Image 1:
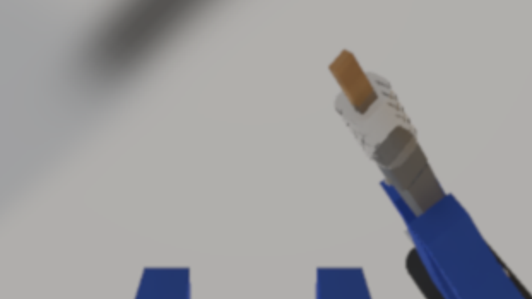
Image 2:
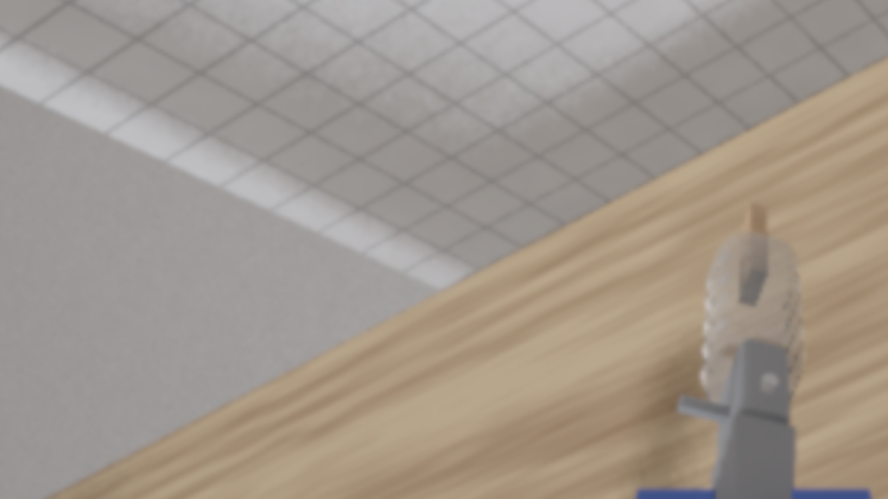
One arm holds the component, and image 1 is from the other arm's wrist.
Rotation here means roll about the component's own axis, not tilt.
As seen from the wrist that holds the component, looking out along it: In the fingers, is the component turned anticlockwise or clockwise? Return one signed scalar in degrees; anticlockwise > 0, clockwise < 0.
-17
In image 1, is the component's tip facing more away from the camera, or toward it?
Toward
